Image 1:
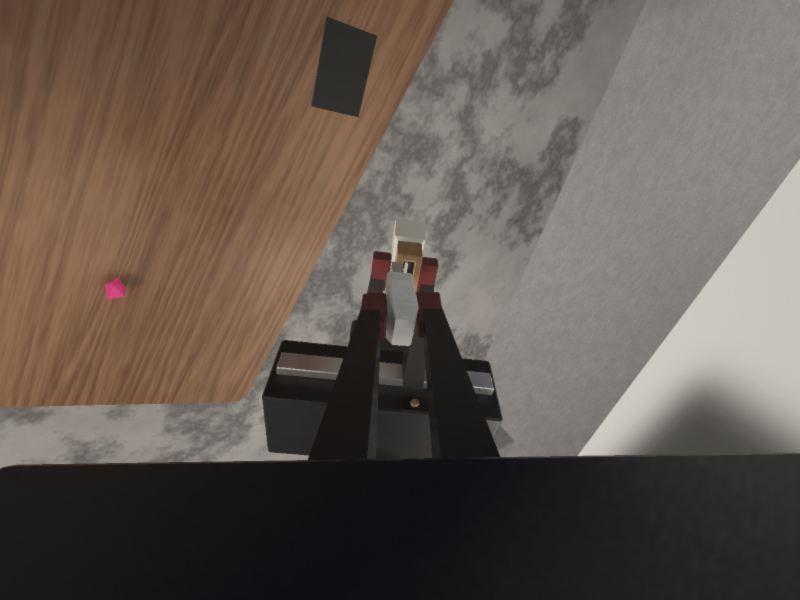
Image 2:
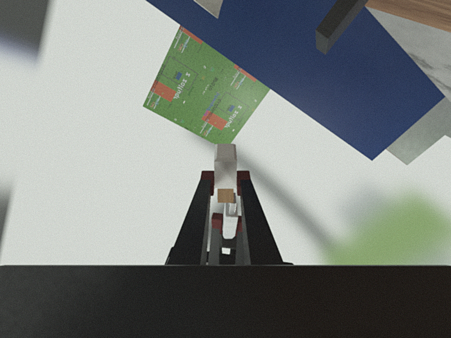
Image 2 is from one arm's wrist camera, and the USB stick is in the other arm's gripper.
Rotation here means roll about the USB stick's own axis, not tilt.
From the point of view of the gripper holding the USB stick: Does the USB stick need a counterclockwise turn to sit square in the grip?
Yes

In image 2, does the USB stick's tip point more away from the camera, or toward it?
Toward

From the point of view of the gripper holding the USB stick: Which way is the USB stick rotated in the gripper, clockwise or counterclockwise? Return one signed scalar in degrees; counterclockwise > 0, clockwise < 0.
-9.3
